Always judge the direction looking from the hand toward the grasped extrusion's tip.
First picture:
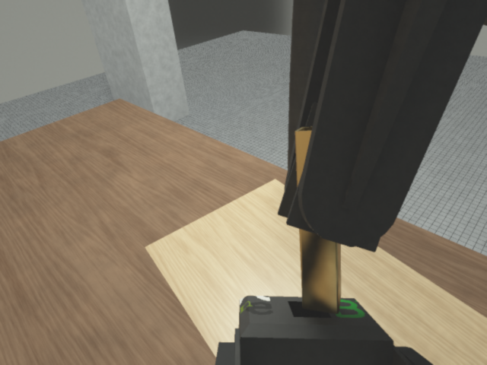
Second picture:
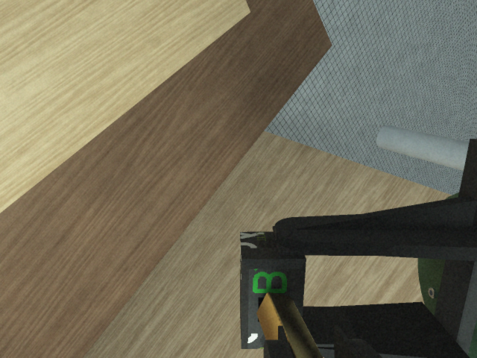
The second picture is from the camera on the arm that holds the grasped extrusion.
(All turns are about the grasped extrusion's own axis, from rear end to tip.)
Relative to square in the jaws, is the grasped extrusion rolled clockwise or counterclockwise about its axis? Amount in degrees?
23° clockwise

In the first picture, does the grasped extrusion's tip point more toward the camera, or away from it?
Away

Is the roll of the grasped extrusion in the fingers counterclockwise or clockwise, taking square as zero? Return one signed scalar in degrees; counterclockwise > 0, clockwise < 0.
-23
